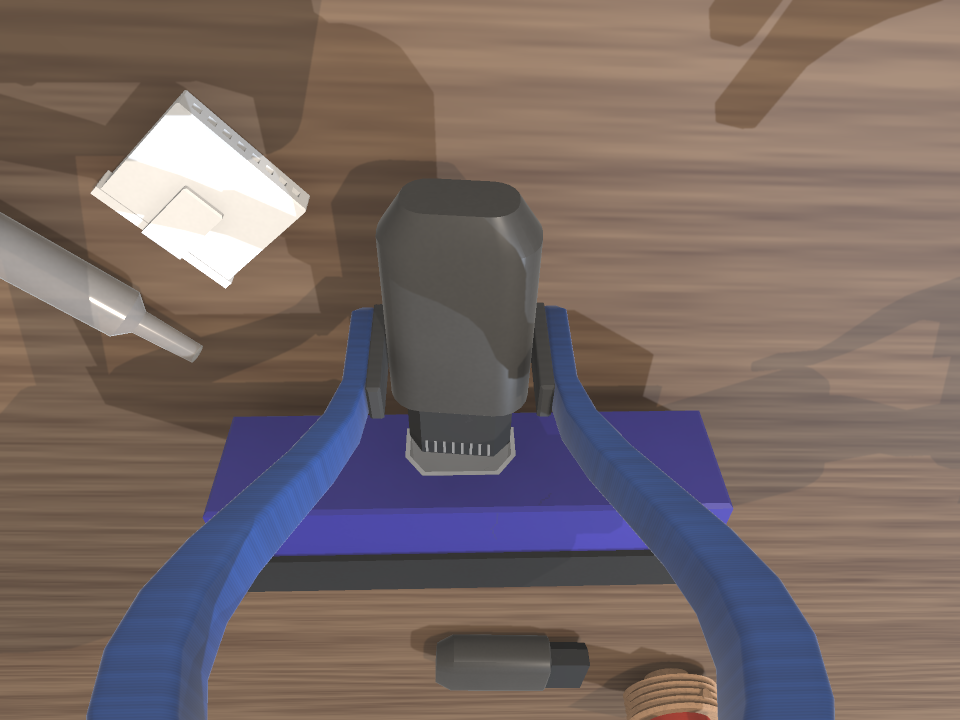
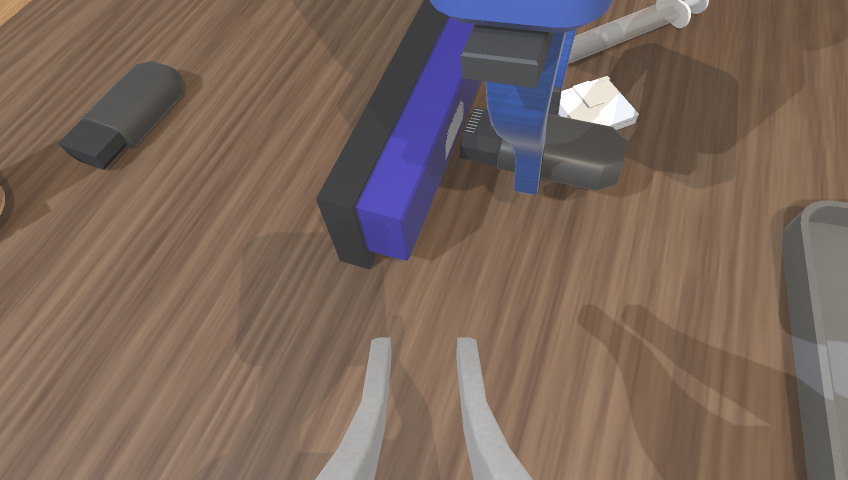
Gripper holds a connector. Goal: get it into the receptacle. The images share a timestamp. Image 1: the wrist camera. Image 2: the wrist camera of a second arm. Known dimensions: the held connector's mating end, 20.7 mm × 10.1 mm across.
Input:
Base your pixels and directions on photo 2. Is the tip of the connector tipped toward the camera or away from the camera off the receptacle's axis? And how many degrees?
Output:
away, 1 degree

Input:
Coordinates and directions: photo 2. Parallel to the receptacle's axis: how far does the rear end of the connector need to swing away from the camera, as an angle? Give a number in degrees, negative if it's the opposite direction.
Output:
1

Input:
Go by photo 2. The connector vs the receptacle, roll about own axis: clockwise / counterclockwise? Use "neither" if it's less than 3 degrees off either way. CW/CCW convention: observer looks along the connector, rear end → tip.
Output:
clockwise

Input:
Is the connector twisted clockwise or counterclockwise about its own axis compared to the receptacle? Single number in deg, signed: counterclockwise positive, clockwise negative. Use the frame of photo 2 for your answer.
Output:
-6
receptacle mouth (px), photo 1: [460, 450]
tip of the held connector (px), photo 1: [460, 435]
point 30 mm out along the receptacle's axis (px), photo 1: [459, 347]
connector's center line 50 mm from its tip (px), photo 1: [459, 233]
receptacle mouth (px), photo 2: [454, 127]
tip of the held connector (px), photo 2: [467, 129]
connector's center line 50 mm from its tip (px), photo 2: [602, 158]
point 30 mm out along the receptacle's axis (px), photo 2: [532, 144]
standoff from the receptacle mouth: 5.2 mm
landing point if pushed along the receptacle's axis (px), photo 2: [454, 126]
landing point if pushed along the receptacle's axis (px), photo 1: [460, 451]
